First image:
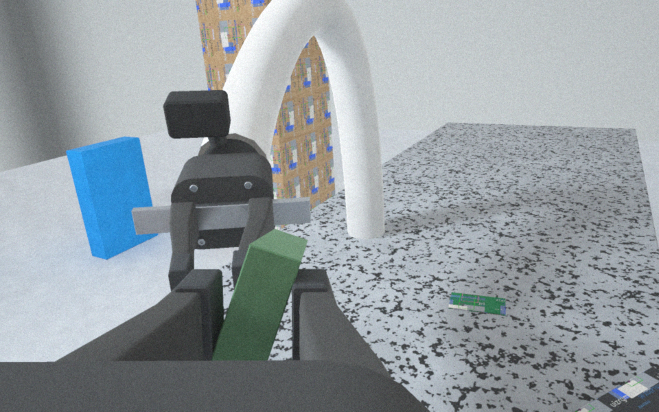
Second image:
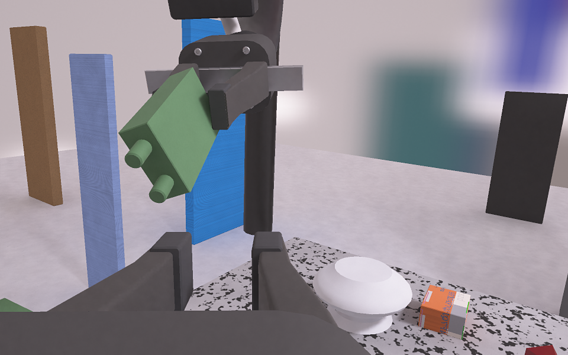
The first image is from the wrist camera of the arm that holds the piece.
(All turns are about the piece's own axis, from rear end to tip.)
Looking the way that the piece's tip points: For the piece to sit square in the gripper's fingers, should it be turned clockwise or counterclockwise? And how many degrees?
19 deg counterclockwise
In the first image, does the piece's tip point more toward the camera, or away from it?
Away
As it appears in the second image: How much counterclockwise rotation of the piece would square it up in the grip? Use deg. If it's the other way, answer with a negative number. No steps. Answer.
-19
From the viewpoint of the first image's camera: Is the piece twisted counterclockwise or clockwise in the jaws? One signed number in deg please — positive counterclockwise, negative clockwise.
-19
